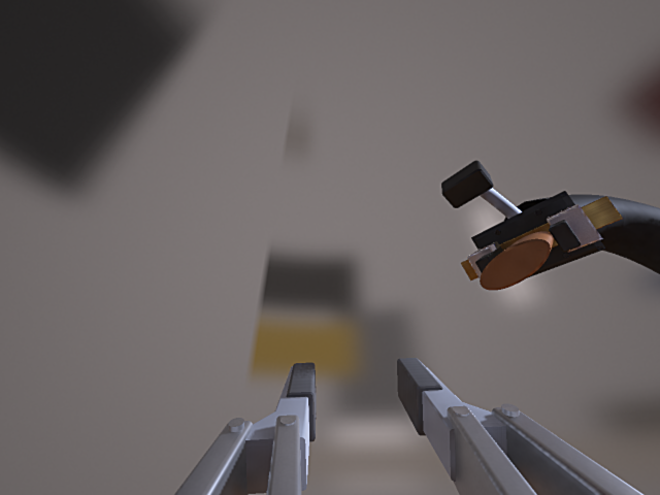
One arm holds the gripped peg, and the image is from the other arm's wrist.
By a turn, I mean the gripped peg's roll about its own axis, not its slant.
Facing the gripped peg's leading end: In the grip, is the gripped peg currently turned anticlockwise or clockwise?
anticlockwise
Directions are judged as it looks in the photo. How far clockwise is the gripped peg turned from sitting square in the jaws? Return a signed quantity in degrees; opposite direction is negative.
-12
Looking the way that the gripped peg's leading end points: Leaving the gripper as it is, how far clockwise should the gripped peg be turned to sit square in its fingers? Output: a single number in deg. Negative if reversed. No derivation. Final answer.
-12
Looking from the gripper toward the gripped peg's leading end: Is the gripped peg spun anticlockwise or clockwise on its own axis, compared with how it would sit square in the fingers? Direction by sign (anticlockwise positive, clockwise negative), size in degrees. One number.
-12
